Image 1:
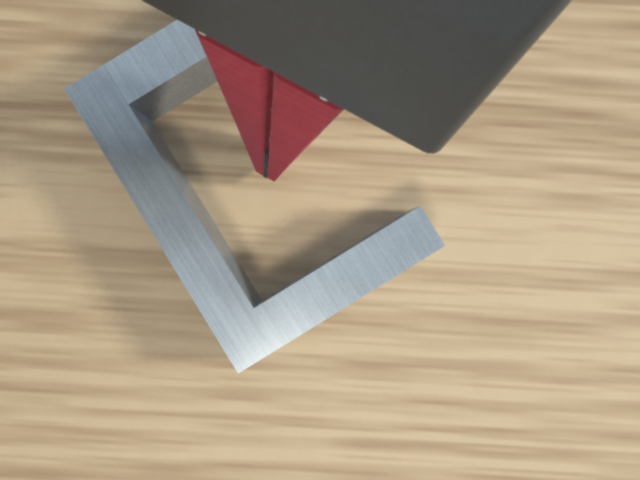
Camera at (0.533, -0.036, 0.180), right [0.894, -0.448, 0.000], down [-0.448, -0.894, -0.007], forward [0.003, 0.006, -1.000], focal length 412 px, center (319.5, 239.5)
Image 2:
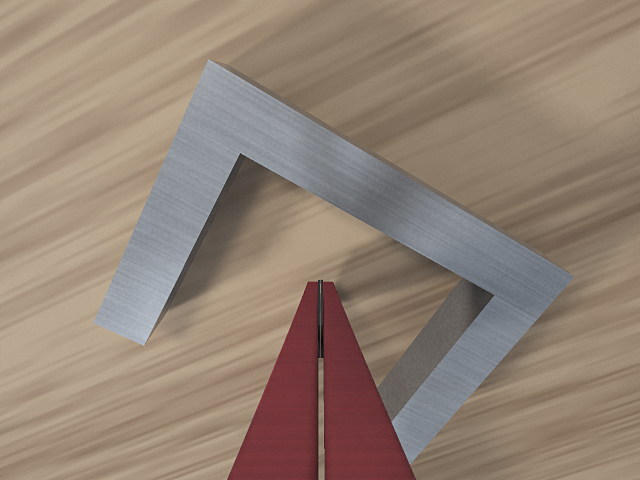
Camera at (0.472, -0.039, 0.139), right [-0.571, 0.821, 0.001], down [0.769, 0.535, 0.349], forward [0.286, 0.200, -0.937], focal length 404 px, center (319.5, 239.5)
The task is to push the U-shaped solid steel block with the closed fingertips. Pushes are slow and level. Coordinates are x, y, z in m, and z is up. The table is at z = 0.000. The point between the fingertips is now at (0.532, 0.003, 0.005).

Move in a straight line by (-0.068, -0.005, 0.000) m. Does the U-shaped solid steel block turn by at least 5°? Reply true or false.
false
